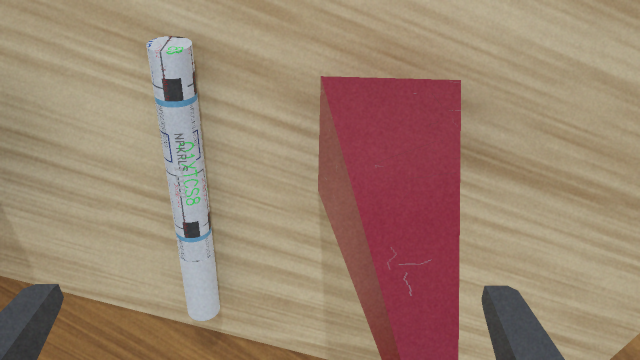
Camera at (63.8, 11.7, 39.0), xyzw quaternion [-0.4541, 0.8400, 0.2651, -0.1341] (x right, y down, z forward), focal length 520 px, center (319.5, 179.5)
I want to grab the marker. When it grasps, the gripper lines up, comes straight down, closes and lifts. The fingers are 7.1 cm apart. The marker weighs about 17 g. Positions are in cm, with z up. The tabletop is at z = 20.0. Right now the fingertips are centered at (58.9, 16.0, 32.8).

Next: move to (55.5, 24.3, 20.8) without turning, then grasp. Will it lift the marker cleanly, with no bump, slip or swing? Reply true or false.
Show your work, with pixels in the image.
Open fingertips: (109, 204) and (269, 204)
Their height above the table: 0.8 cm
Way in: clear.
The fingers overlap it by 0.8 cm from their tips.
Width at the pads: 1.5 cm
Once gripped, the pads press on it about 5° from head-on.
Weight: about 17 g
Center of mass: (189, 199), 0.3 cm horizontally from the middle of where it's gripped
The pads can hold that.
Answer: true
